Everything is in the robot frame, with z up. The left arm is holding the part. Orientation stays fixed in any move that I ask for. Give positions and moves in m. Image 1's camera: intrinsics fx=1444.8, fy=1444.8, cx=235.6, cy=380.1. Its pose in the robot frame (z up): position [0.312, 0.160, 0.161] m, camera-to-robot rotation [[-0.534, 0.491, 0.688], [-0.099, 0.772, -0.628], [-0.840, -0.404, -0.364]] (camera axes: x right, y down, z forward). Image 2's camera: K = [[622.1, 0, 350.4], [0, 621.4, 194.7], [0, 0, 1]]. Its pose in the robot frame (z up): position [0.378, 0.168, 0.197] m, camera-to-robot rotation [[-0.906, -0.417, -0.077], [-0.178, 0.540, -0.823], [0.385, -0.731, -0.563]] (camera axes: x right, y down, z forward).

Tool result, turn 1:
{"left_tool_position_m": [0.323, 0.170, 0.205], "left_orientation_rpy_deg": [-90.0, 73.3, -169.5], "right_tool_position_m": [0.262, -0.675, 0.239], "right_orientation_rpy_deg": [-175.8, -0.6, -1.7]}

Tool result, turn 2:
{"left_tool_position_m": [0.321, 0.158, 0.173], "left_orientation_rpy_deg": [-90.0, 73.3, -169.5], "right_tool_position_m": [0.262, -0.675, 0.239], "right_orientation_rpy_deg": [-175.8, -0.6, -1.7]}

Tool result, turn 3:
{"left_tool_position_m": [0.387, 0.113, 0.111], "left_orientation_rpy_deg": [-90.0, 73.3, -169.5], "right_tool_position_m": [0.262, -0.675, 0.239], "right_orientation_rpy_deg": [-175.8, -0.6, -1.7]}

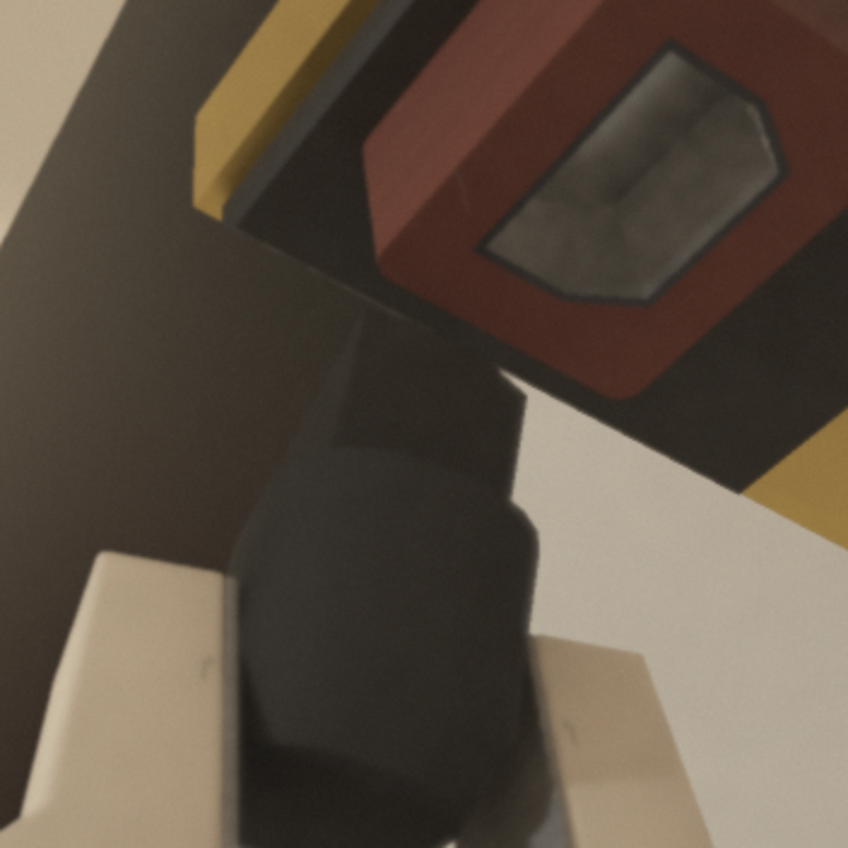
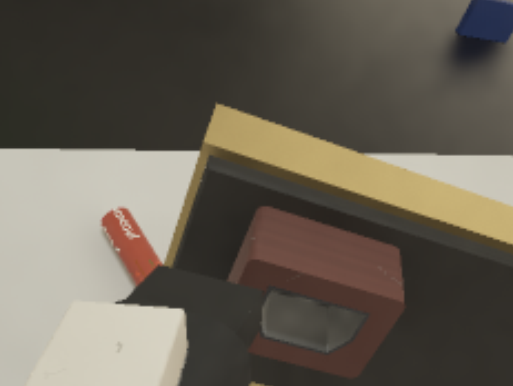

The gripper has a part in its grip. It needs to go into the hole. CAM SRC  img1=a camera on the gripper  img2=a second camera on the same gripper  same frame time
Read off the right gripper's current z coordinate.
0.239
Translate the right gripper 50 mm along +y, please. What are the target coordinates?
[0.262, -0.625, 0.239]
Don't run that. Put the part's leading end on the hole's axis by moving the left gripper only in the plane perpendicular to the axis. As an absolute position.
[0.366, 0.109, 0.104]
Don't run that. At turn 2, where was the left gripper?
[0.321, 0.158, 0.173]
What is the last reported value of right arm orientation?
[-175.8, -0.6, -1.7]
